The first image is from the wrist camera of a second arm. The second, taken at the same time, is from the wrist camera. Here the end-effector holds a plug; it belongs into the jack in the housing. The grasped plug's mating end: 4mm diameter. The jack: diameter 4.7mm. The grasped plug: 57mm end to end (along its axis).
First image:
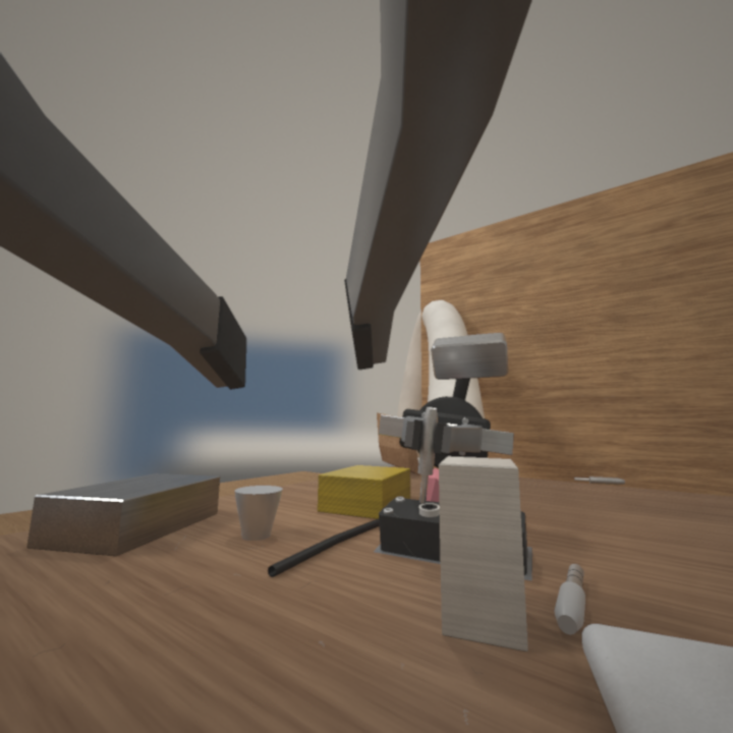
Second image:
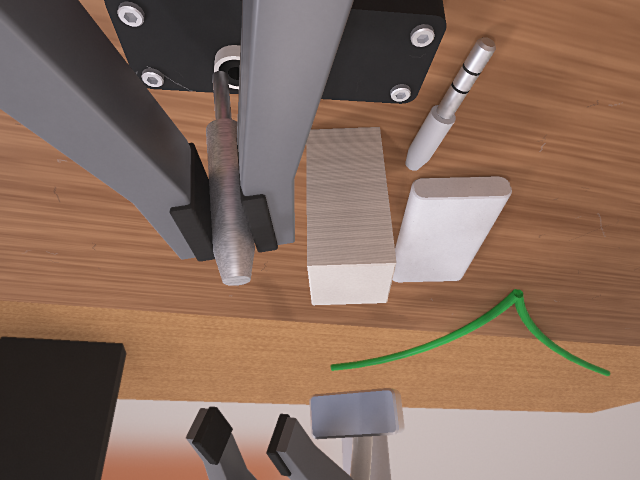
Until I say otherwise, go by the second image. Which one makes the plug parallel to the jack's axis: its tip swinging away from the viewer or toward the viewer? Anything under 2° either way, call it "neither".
Toward

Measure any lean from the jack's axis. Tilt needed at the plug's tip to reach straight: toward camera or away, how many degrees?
Toward, 4°
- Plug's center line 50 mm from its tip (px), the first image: (430, 420)

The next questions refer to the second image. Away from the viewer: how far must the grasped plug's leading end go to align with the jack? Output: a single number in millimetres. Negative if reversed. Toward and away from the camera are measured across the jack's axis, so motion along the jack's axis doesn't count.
0.0

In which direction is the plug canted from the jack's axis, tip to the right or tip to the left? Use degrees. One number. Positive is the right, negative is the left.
-8
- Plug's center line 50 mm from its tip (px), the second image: (234, 249)
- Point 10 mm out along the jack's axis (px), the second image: (234, 104)
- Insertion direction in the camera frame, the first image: [0.05, 1.00, -0.03]

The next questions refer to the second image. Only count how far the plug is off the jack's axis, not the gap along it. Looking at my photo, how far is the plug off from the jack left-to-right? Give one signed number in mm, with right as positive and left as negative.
-4.3 mm

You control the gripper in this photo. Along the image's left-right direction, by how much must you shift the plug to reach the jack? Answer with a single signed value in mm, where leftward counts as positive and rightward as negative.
-4.3 mm
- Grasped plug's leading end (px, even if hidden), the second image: (220, 74)
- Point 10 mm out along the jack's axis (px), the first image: (428, 489)
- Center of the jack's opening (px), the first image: (429, 506)
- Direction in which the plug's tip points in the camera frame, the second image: [-0.15, -0.90, 0.41]
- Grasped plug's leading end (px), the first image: (422, 503)
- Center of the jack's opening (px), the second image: (237, 73)
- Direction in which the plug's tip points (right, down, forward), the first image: [-0.10, 1.00, -0.01]
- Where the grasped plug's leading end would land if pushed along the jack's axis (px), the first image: (422, 505)
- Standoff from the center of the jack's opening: 1.5 mm
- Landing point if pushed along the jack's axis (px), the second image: (220, 70)
